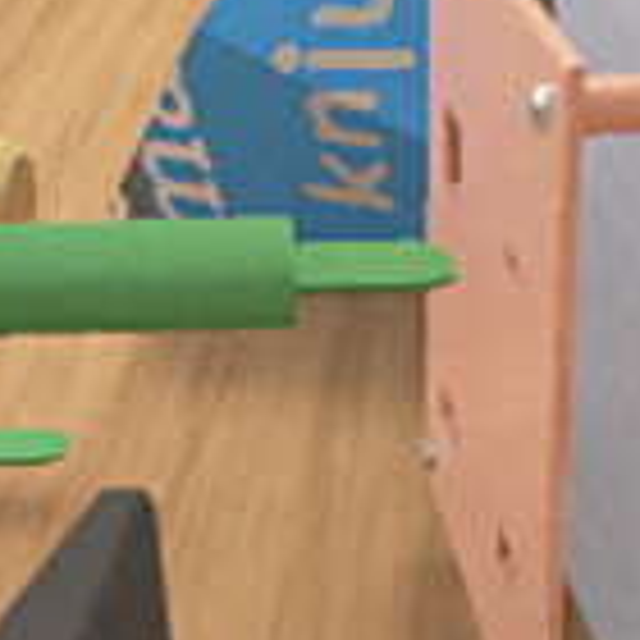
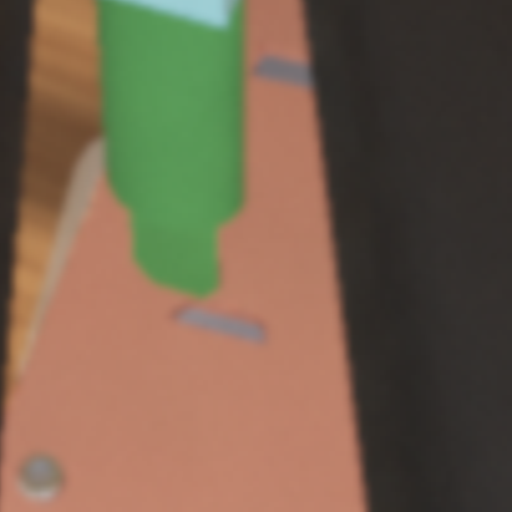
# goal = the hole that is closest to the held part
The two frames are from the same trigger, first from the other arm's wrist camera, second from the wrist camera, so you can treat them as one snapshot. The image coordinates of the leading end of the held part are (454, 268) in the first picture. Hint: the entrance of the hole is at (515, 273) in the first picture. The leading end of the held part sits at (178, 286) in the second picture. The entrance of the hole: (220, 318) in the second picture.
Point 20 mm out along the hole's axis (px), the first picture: (300, 286)
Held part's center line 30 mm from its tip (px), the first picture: (117, 276)
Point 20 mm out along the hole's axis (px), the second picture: (213, 174)
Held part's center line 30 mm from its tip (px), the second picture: (171, 64)
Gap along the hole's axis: 6.4 mm
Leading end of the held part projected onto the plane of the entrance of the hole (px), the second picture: (181, 330)
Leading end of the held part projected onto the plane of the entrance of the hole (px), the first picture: (523, 264)
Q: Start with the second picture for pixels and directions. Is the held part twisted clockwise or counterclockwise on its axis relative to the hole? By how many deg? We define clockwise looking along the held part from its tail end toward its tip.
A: Clockwise, 3°
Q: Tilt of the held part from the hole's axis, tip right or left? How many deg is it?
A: Left, 1°
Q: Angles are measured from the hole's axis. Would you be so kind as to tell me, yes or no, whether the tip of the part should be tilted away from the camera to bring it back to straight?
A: No
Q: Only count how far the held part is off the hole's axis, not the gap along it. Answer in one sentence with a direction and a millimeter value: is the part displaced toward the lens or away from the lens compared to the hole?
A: It is displaced 1.1 mm toward the lens.
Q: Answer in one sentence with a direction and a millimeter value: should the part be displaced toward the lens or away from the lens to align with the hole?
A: It should be displaced 1.1 mm away from the lens.
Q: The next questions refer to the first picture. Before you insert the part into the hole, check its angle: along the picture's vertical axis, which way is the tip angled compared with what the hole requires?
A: Down
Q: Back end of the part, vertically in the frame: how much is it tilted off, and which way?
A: 2°, up
